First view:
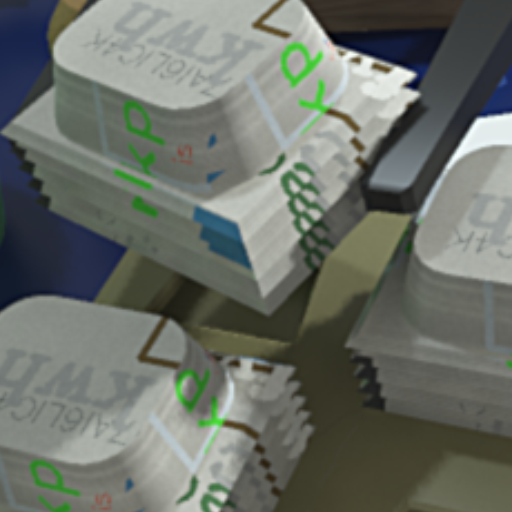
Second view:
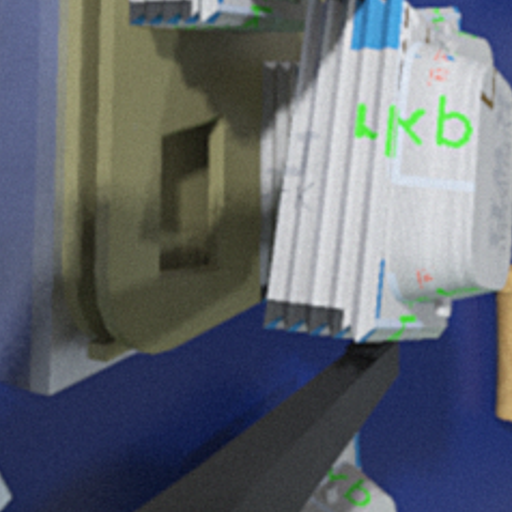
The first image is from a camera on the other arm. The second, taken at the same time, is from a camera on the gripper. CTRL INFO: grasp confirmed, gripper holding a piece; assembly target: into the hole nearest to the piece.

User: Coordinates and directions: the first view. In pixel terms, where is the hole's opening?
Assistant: (238, 288)
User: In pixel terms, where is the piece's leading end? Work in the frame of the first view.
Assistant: (236, 208)
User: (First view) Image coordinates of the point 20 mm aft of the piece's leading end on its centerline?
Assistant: (207, 121)
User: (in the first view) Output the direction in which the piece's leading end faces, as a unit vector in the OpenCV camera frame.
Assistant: [0.22, 0.63, 0.75]
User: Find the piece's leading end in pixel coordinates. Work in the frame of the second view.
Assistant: (303, 167)
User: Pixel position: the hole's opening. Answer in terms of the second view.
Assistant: (193, 198)
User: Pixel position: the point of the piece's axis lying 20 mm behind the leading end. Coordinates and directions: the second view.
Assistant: (398, 172)
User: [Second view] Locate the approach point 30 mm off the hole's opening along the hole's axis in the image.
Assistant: (323, 208)
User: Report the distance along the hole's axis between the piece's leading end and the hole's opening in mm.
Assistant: 24.6 mm
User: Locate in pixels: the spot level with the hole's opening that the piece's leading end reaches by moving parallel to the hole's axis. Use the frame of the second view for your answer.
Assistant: (199, 161)
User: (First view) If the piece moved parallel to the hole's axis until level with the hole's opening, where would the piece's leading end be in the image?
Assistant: (268, 301)
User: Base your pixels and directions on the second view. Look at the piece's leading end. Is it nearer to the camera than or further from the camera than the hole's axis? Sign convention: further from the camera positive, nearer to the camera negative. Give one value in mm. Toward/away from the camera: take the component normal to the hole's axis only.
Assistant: 0.7
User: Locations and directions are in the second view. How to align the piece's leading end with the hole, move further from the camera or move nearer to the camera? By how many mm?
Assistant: 0.7 mm nearer
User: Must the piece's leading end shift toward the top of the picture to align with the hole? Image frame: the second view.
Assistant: no
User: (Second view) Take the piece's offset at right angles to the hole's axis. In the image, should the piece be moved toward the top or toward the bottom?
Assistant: Bottom
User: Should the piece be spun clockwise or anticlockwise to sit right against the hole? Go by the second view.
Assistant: anticlockwise
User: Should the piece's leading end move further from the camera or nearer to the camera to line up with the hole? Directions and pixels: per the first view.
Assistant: further
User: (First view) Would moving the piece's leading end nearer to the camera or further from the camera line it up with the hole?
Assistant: further
